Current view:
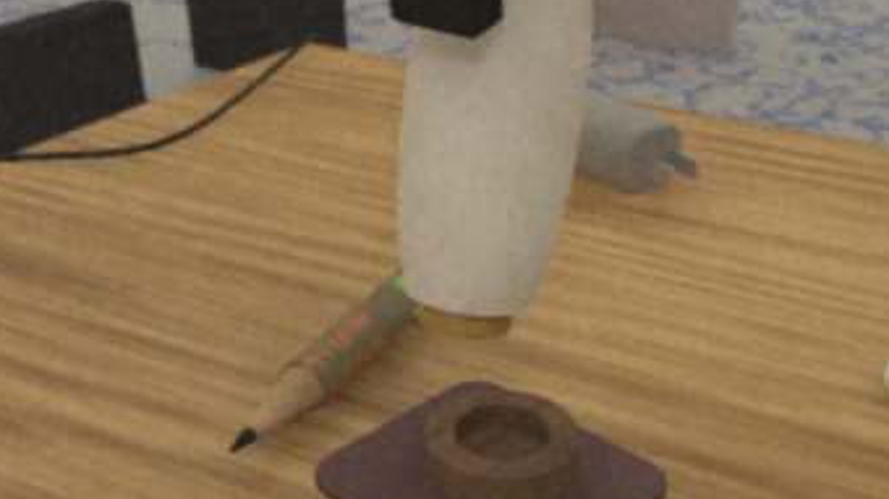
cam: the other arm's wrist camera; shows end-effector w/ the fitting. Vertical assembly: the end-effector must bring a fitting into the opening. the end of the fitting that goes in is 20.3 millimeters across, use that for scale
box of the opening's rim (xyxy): [454, 404, 550, 460]
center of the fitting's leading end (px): (464, 324)
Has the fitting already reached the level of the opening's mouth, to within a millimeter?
no
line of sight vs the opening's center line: 55°
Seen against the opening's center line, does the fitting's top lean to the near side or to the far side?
far side
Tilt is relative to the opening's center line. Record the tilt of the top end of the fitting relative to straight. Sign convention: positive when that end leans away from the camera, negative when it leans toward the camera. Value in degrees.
12°
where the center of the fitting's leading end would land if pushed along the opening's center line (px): (463, 392)
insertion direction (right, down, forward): [-0.03, 0.81, 0.58]
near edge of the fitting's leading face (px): (464, 338)
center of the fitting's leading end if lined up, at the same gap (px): (505, 362)
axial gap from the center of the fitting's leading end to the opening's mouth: 17.3 mm
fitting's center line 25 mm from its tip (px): (479, 209)
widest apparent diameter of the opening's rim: 97 px
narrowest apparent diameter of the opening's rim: 56 px
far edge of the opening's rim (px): (502, 404)
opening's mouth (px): (502, 431)
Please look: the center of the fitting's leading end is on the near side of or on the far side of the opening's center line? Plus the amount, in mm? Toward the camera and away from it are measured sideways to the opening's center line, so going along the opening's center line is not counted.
far side, 15.1 mm
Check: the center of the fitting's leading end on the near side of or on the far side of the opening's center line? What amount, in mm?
far side, 15.1 mm
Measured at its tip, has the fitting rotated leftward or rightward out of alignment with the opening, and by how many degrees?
Leftward, 6°
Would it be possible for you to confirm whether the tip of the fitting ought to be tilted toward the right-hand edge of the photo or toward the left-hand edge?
It ought to be tilted toward the right-hand edge.
